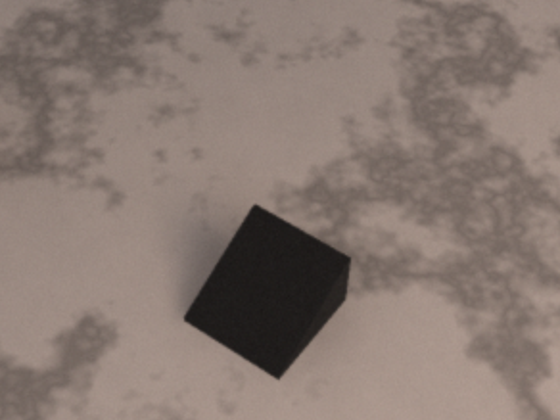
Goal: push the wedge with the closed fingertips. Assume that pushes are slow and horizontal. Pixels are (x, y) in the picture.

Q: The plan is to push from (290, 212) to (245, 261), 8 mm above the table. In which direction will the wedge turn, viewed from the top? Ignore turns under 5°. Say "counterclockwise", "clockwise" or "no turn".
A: counterclockwise
